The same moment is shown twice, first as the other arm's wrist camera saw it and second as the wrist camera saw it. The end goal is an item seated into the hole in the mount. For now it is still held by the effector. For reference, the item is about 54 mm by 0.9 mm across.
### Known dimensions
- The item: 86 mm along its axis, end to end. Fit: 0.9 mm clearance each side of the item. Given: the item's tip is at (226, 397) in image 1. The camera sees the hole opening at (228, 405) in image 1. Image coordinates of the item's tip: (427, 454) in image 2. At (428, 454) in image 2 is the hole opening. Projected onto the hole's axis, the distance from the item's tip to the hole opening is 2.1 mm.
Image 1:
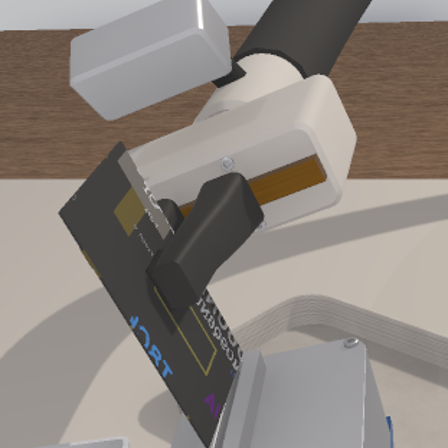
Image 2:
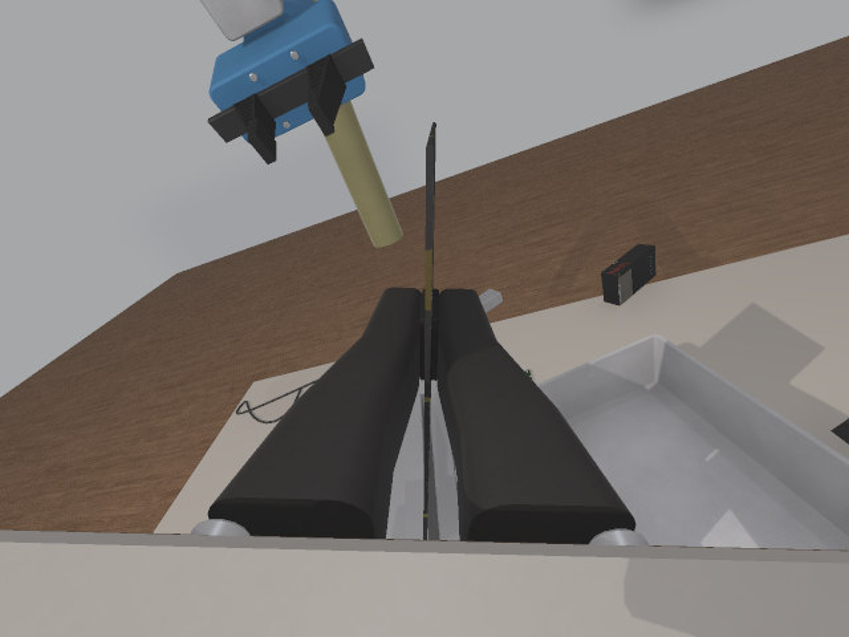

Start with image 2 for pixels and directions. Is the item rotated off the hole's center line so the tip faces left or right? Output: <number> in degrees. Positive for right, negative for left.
-10

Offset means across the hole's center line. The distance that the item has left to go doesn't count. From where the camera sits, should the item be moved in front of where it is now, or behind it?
behind

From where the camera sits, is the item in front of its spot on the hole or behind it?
in front

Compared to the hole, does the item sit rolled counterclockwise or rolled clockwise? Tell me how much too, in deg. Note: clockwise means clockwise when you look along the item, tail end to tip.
4° clockwise

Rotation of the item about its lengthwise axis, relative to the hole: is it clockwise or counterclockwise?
clockwise

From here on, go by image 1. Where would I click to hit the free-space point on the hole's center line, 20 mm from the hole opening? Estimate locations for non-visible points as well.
(209, 354)

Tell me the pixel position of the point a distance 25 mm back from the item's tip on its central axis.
(190, 337)

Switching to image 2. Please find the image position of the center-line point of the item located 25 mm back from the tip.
(428, 390)

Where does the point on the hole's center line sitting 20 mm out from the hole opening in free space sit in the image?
(417, 408)

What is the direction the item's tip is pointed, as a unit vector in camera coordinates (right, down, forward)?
[-0.02, 0.85, 0.52]

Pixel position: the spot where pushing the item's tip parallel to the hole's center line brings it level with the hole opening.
(428, 458)

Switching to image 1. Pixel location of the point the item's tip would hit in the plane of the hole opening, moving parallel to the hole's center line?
(228, 403)
